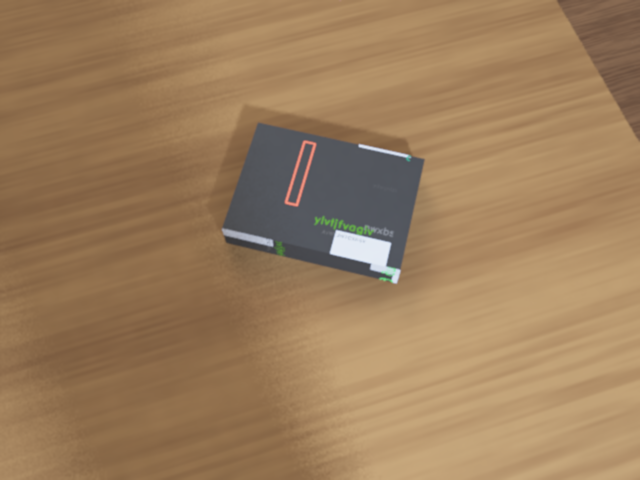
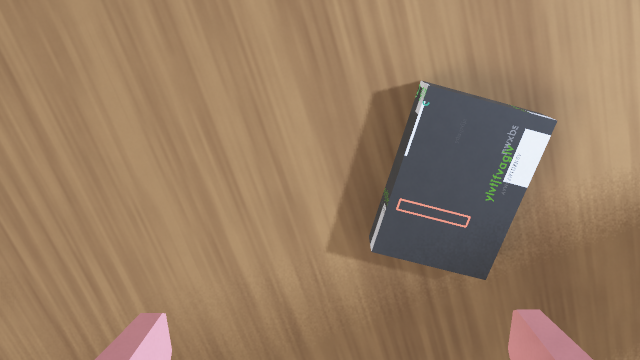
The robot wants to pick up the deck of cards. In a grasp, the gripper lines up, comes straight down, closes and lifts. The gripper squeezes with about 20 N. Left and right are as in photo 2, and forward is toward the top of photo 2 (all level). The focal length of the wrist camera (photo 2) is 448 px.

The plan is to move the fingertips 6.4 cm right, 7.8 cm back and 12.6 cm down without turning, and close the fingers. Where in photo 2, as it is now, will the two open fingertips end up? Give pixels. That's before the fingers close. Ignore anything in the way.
(370, 302) and (522, 301)

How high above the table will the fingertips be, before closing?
1.4 cm

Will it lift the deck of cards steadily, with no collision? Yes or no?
No

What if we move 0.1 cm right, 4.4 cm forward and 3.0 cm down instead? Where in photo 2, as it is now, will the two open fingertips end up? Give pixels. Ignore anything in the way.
(192, 136) and (497, 129)

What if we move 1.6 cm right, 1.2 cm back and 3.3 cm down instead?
(254, 296) and (516, 293)

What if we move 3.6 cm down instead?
(206, 261) and (469, 258)

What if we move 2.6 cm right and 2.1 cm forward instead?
(268, 262) and (637, 257)

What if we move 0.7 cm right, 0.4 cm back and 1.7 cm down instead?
(215, 305) and (512, 302)

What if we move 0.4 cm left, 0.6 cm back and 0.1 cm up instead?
(156, 353) and (493, 351)
